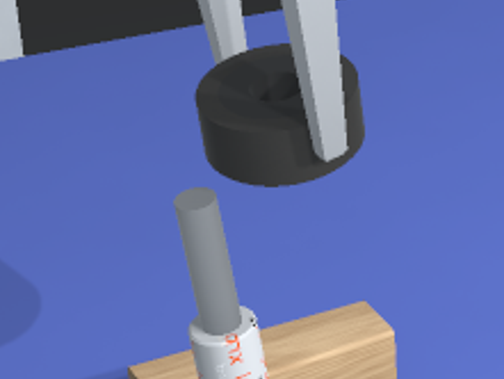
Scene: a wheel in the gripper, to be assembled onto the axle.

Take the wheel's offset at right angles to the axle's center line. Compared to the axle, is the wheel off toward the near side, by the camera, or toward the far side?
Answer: Toward the far side, 12.3 mm.
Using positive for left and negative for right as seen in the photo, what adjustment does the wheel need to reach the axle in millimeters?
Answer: +22.5 mm
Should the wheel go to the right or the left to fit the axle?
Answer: It should go to the left.
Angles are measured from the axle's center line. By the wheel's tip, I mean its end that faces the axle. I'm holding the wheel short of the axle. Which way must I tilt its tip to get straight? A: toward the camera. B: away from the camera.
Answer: A
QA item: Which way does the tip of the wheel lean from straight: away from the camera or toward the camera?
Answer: The tip leans 3° away from the camera.
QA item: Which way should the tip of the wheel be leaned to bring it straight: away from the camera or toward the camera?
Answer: The tip should be leaned 3° toward the camera.
